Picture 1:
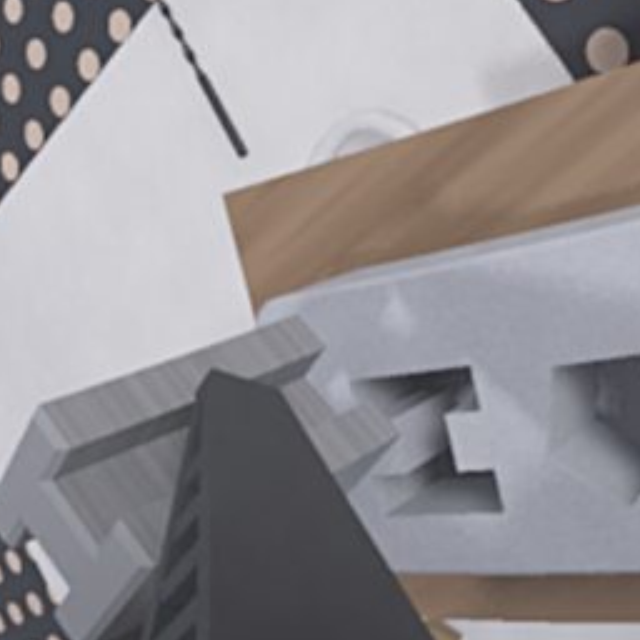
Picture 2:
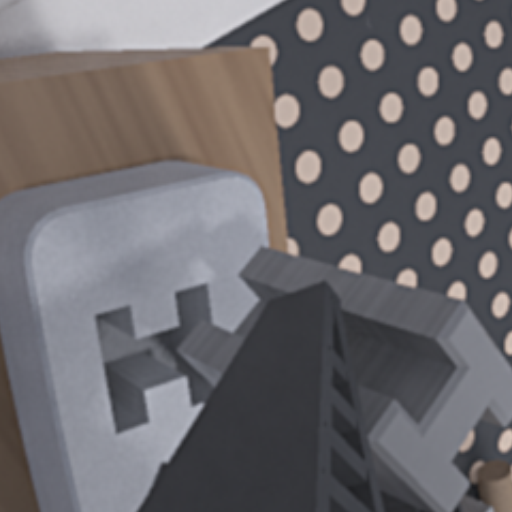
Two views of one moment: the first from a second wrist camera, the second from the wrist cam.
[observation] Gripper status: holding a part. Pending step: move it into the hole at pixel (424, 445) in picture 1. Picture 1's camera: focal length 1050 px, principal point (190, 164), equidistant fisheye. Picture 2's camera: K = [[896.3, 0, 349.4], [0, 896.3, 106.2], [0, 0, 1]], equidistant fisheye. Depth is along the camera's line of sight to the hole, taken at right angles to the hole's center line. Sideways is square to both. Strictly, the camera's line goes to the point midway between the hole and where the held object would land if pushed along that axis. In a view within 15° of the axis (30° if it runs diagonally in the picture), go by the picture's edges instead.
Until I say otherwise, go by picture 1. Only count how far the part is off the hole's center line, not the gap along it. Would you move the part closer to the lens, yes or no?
Yes
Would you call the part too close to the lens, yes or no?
No
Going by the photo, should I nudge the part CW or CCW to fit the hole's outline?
Nudge it 35° CW.
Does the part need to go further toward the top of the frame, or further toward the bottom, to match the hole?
Further toward the bottom
